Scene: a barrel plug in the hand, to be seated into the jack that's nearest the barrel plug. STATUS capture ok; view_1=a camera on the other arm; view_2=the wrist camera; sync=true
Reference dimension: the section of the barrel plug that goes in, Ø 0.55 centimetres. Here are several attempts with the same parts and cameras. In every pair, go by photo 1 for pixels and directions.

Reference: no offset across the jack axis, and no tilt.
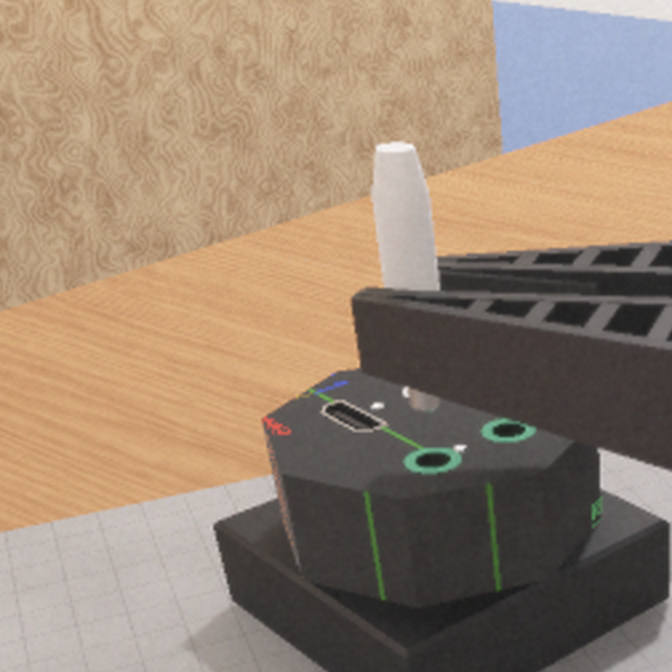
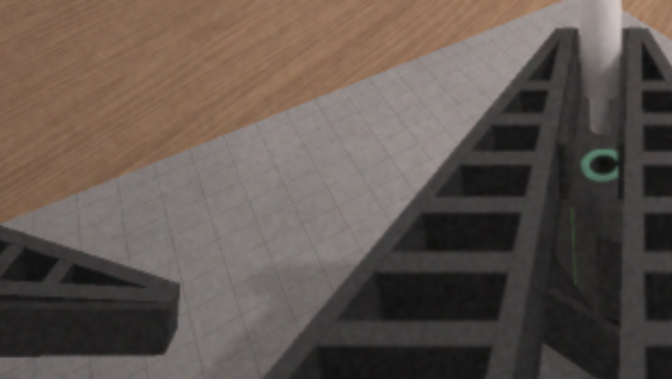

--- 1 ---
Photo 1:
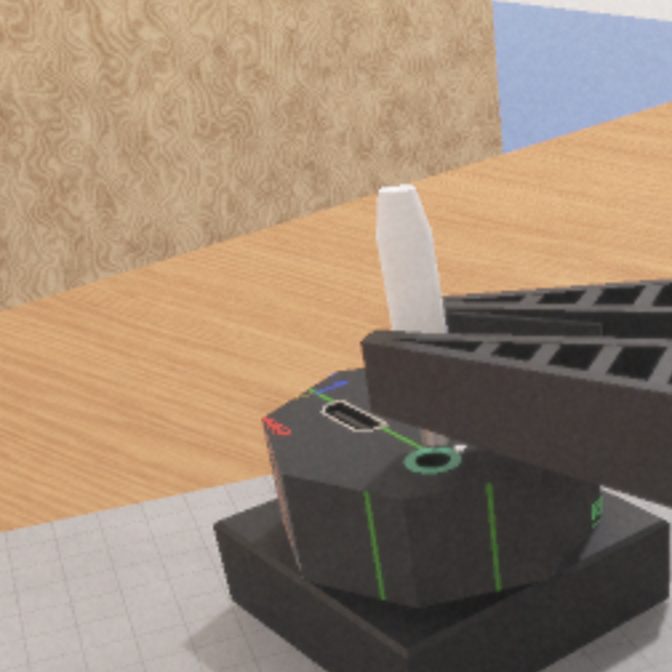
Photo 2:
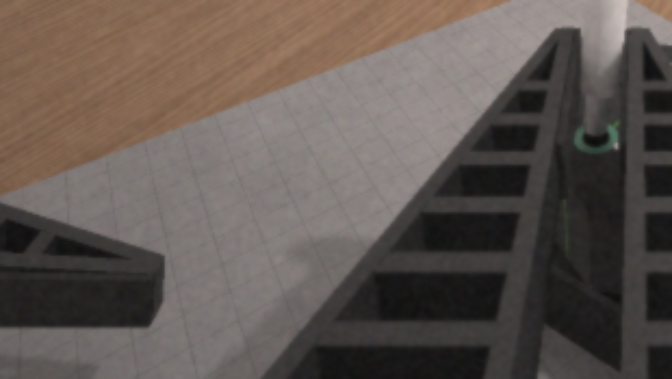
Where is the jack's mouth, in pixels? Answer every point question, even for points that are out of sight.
(433, 460)

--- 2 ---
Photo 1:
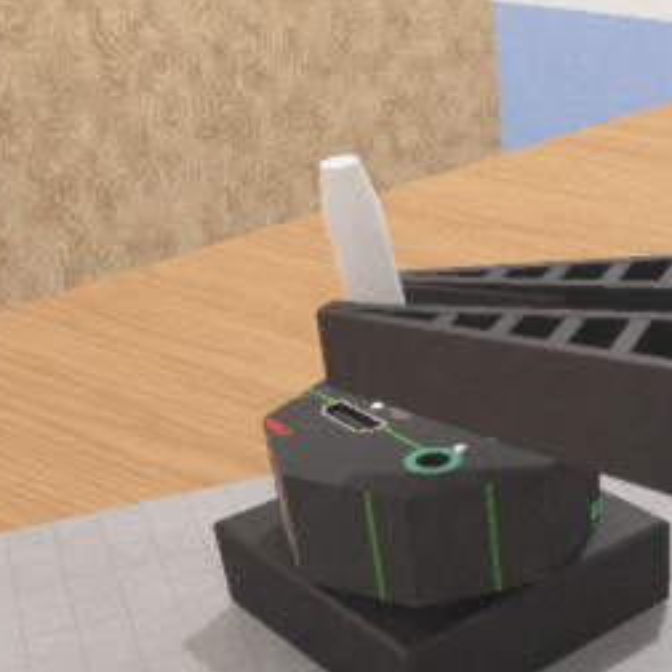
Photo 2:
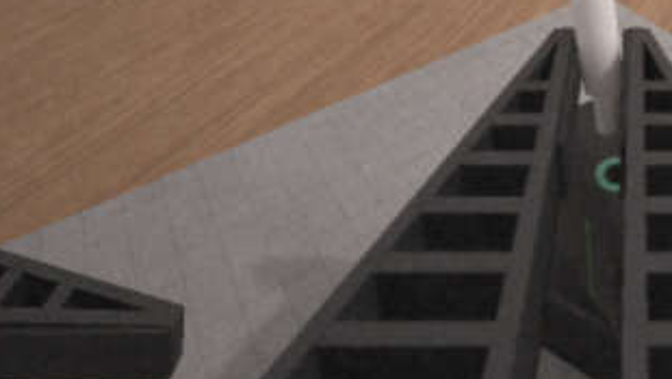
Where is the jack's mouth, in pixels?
(433, 460)

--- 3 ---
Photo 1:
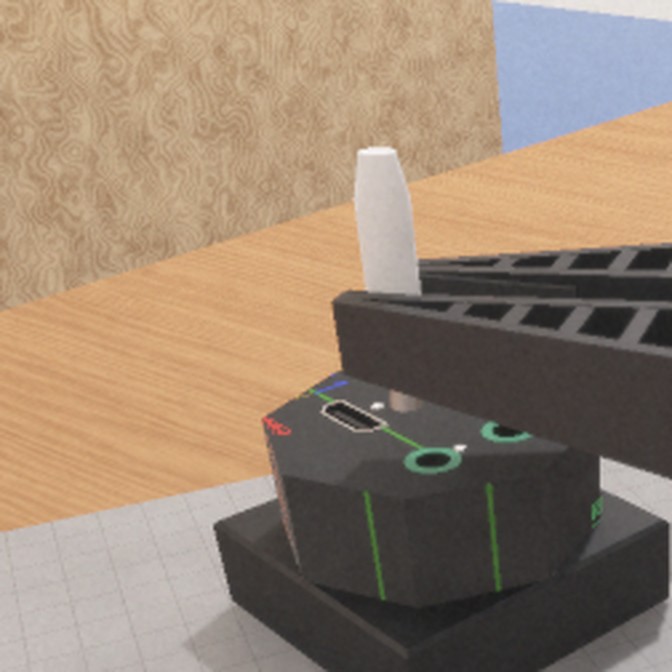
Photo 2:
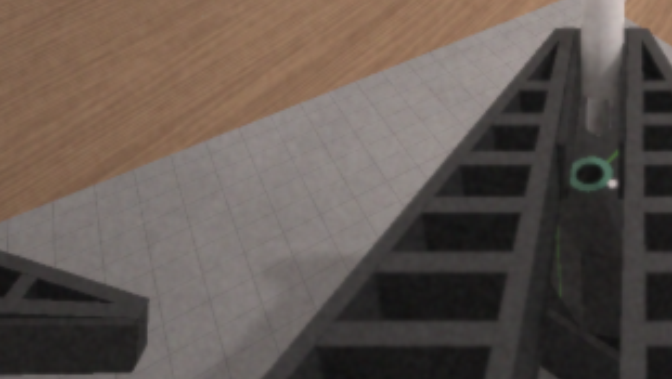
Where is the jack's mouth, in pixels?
(433, 460)
